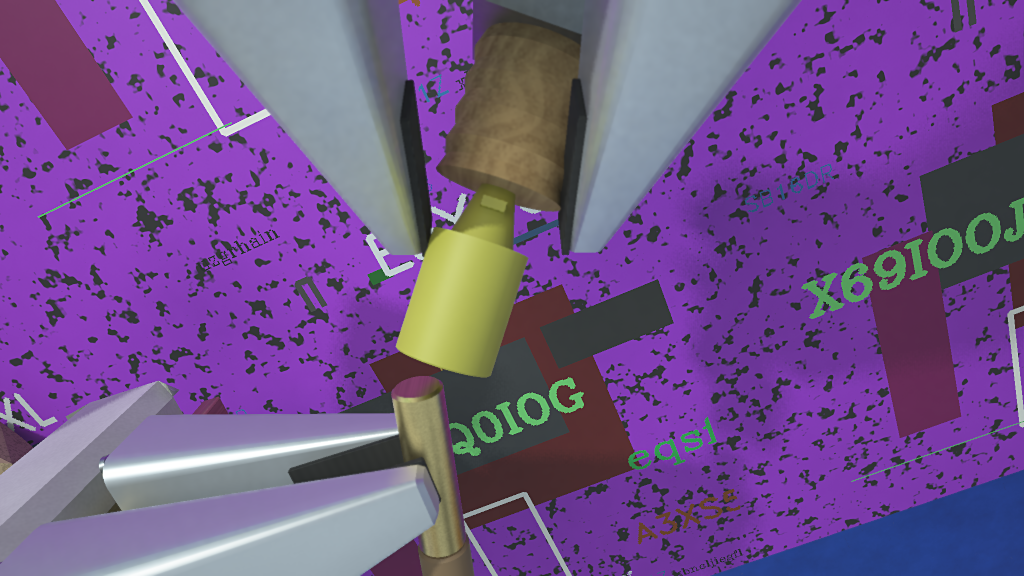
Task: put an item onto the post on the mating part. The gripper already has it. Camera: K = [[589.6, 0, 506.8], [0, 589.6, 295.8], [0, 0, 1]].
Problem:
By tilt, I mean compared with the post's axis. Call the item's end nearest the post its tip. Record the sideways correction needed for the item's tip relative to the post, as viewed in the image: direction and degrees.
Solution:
Right, 27°
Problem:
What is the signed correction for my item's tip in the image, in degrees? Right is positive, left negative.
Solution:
27°
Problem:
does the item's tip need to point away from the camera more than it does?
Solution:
yes
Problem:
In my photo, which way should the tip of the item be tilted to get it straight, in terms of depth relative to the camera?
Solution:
Away from the camera
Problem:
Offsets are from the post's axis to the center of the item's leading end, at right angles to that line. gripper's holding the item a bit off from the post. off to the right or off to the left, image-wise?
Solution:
to the right
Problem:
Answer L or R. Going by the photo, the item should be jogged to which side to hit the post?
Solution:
L
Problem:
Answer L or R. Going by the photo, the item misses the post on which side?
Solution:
R
